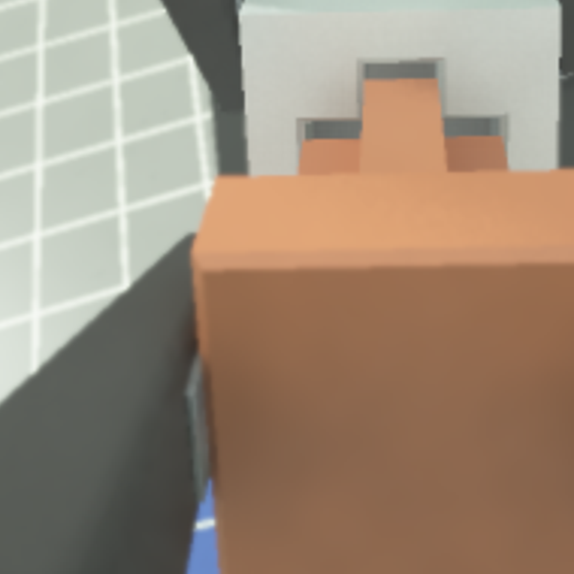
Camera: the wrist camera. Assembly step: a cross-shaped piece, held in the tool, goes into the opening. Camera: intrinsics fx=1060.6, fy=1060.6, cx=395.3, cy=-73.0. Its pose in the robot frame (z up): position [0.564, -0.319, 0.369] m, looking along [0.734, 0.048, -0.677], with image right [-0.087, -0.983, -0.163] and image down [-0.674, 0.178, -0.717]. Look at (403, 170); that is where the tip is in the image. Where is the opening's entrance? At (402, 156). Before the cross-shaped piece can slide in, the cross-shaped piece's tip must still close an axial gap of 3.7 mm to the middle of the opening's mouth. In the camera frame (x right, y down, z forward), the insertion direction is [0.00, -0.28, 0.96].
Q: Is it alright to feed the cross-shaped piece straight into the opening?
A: Yes. It's lined up and straight, so slide it straight in.
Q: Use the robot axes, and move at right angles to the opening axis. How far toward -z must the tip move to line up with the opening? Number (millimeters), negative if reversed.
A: 0.0
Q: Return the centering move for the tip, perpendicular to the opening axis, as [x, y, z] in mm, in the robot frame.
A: [0.0, 0.0, 0.0]
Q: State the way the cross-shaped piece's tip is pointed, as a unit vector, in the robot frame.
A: [0.89, 0.00, -0.45]
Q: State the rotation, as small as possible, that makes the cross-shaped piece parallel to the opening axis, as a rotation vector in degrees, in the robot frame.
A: [0, 0, 0]
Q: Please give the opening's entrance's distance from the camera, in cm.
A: 14.2 cm
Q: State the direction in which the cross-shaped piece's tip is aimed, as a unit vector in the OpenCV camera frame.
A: [0.00, -0.28, 0.96]
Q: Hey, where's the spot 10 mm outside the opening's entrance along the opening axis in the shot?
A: (403, 195)
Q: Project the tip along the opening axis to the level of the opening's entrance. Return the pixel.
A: (402, 156)
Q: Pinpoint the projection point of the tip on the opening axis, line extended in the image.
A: (403, 170)
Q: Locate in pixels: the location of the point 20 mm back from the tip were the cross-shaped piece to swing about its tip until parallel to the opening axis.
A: (405, 261)
